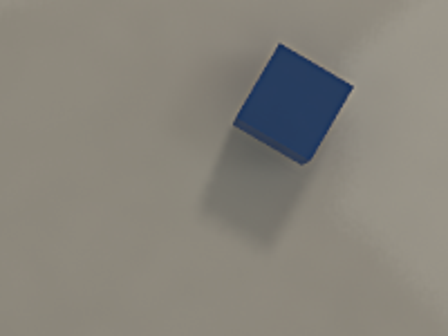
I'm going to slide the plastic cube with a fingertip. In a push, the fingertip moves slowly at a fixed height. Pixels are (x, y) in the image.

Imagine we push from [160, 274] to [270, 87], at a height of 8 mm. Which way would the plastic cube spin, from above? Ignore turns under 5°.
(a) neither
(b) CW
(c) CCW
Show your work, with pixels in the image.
In the image, it goes mostly up.
The center of mass is at [291, 106].
The push's line passes left of the center of mass.
Pushing up, left of the center of mass, turns it clockwise.
Answer: b
